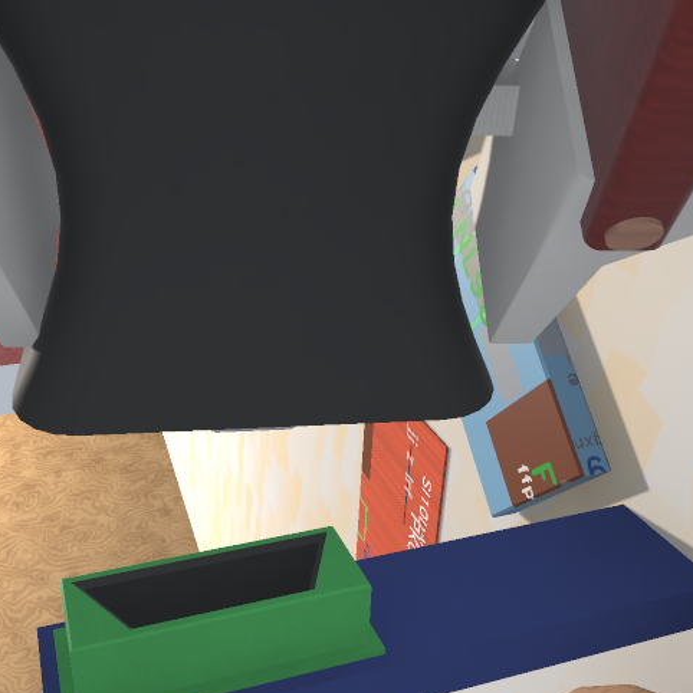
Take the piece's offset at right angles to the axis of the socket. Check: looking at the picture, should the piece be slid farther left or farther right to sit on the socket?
Farther left
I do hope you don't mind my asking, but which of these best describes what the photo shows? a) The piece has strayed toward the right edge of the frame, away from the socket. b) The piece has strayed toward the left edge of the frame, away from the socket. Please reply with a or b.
a
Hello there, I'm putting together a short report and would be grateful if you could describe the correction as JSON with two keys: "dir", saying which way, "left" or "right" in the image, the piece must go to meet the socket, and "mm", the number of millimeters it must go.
{"dir": "left", "mm": 6}
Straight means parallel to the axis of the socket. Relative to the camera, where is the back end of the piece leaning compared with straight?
Toward the camera
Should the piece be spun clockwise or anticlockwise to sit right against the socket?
anticlockwise
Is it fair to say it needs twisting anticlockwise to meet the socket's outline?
Yes
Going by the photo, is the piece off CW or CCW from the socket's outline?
It's off 11° CW.
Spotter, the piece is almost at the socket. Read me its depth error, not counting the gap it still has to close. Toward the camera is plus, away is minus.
+4 mm
